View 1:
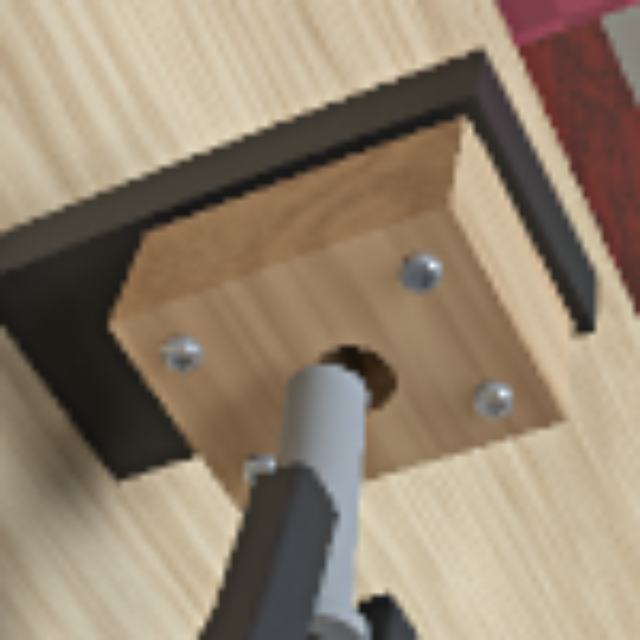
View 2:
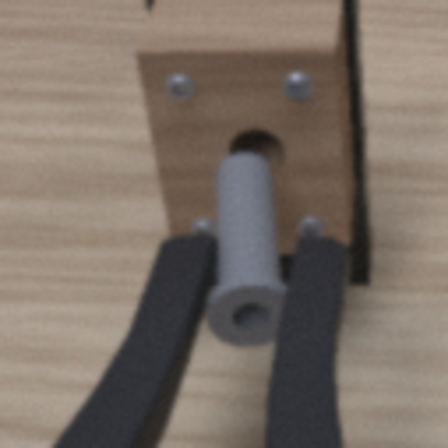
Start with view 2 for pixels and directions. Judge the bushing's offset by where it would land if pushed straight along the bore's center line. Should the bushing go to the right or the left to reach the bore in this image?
The right
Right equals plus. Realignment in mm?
1.2 mm
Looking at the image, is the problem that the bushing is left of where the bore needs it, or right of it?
It's left of it.
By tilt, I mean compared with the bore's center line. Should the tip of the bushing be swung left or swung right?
It should be swung right.
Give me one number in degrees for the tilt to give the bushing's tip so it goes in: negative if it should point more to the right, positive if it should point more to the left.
-8°
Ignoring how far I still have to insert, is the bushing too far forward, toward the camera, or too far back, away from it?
It's too far back.
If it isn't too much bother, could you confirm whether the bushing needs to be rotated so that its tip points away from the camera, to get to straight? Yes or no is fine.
No
